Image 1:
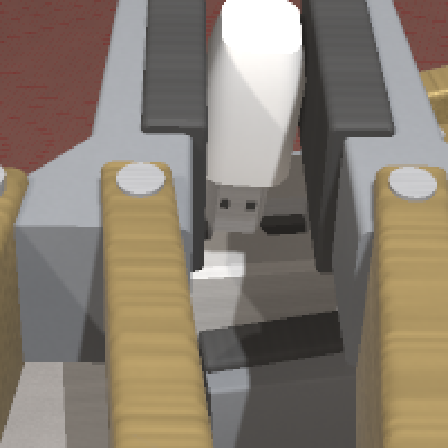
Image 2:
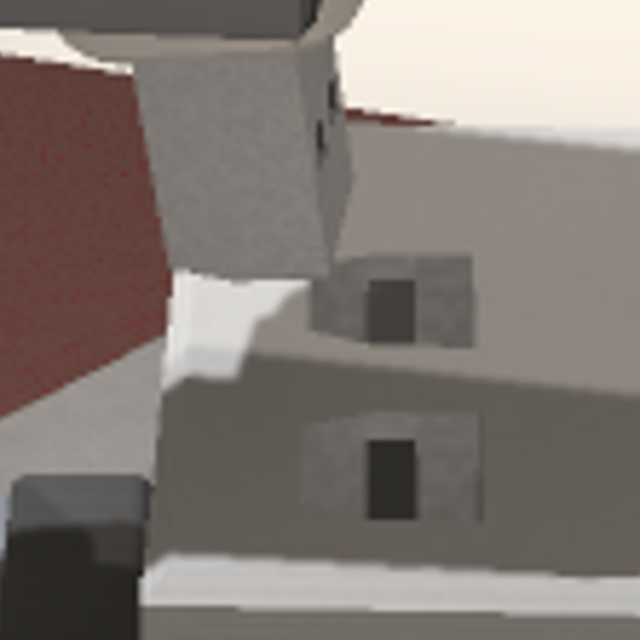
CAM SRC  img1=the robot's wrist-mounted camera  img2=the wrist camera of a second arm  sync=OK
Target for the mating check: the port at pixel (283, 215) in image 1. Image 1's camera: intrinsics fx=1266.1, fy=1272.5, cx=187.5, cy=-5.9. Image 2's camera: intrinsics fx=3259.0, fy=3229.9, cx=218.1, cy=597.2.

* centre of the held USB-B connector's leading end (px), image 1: (233, 212)
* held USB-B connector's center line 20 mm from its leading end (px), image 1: (248, 108)
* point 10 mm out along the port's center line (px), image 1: (287, 161)
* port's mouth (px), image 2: (392, 465)
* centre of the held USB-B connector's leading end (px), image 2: (261, 235)
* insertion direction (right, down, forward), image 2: [0.00, 0.81, 0.59]
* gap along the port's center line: 6.6 mm
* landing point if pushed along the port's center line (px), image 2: (260, 360)
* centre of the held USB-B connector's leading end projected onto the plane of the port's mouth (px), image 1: (231, 248)

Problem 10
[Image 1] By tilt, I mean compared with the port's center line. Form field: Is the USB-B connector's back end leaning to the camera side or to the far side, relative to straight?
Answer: The back end leans 8° to the camera side.

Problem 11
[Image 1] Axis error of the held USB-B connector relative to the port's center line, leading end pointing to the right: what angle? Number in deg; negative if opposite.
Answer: -4

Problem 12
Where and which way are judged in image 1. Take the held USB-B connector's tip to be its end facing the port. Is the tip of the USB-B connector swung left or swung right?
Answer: It's swung left.

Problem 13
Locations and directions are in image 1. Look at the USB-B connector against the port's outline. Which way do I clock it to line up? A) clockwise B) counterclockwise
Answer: B

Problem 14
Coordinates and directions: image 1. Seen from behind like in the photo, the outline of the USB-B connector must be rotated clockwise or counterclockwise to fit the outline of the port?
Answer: counterclockwise

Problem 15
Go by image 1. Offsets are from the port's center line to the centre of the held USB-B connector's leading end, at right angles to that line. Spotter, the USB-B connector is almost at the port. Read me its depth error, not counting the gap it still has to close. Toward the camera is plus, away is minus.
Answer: +7.6 mm

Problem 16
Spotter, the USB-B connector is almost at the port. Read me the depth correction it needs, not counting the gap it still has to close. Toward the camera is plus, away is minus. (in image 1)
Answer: -7.6 mm

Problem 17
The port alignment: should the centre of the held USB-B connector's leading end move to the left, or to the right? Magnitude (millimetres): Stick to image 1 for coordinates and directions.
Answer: right, 7.1 mm

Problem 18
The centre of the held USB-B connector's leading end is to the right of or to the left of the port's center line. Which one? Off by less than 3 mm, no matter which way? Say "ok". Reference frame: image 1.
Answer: left
